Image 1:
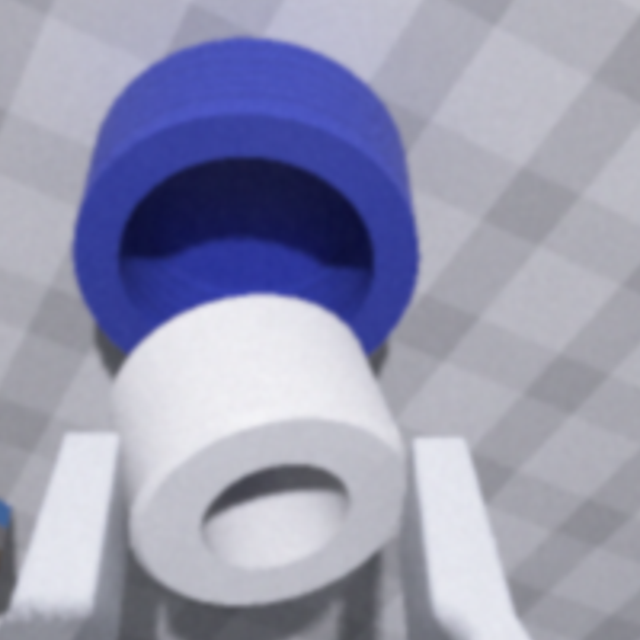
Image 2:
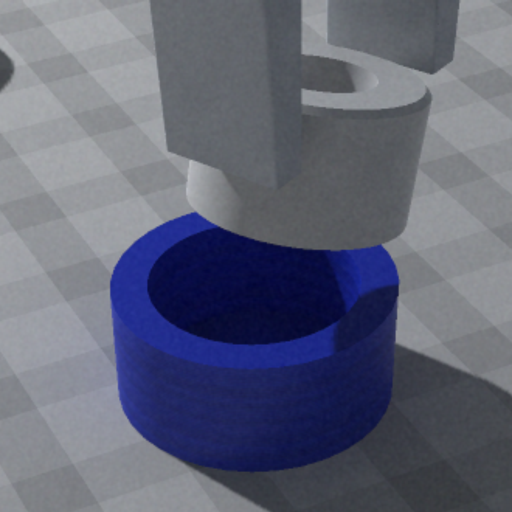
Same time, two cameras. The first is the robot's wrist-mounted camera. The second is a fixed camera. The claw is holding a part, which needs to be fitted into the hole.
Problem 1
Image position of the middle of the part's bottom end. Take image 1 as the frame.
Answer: (240, 400)

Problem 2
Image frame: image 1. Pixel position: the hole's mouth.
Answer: (246, 267)

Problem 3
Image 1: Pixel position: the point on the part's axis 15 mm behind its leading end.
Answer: (266, 484)

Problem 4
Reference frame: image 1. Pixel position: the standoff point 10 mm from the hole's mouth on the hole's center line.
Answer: (244, 313)

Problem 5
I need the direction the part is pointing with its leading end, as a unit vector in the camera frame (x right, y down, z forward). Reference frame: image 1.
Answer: [-0.24, -0.64, 0.73]

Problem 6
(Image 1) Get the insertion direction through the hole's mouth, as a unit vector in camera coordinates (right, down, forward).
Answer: [0.00, -0.65, 0.76]

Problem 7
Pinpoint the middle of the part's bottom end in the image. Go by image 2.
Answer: (296, 205)

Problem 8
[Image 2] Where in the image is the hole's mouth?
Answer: (253, 280)

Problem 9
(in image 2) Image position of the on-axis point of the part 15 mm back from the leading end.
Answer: (311, 109)

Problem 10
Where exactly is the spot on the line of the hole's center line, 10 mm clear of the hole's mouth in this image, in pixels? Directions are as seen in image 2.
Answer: (253, 228)

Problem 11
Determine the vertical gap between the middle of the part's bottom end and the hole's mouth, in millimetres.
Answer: 17.4

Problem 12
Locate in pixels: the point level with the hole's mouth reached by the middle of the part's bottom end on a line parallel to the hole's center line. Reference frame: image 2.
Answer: (295, 299)

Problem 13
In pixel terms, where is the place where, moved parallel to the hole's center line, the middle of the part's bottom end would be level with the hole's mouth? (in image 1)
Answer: (243, 316)

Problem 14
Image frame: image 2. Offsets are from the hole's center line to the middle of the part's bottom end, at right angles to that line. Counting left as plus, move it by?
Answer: 6.8 mm

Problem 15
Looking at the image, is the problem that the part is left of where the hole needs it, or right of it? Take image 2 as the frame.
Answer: It's right of it.

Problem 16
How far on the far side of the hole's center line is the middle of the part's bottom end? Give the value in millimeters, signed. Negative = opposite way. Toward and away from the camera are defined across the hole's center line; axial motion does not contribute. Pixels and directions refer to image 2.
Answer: -5.4

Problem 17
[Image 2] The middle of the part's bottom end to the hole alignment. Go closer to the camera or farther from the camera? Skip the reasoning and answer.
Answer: Farther

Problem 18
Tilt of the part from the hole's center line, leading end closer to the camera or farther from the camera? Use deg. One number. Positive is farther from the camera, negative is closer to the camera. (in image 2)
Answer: -11

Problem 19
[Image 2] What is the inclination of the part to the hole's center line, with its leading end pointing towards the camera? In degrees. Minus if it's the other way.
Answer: 11

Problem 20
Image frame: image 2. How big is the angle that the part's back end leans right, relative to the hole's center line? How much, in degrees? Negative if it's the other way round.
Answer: 8

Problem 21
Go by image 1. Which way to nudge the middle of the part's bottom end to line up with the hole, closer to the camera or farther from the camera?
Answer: Closer

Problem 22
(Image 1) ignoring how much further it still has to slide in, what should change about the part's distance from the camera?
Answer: make it closer
